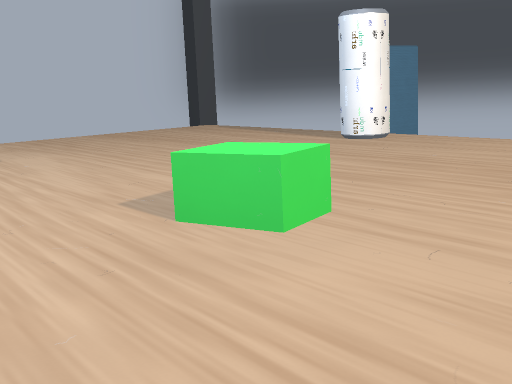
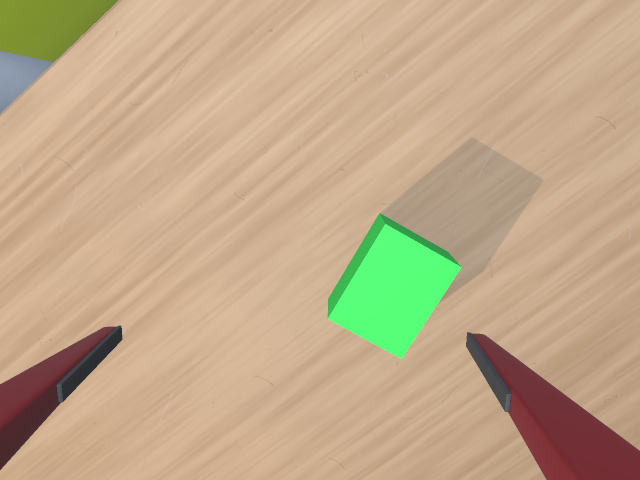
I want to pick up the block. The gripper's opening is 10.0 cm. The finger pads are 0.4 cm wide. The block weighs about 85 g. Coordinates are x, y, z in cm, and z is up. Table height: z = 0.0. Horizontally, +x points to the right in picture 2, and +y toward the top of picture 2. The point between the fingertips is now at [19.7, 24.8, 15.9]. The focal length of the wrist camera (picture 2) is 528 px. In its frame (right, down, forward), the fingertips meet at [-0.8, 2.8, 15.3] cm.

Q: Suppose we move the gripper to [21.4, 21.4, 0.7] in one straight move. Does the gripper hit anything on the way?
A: Yes.

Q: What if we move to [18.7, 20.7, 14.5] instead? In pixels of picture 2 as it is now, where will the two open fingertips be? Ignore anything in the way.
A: [118, 431] and [418, 438]
